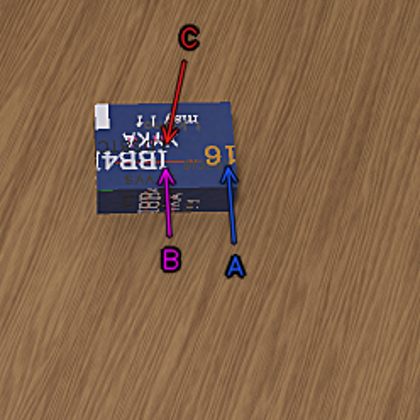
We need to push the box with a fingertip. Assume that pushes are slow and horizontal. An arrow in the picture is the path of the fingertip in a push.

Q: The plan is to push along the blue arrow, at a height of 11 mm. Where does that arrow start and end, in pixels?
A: From [234, 242] to [228, 168]

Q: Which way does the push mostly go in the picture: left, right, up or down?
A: up

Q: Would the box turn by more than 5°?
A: Yes.
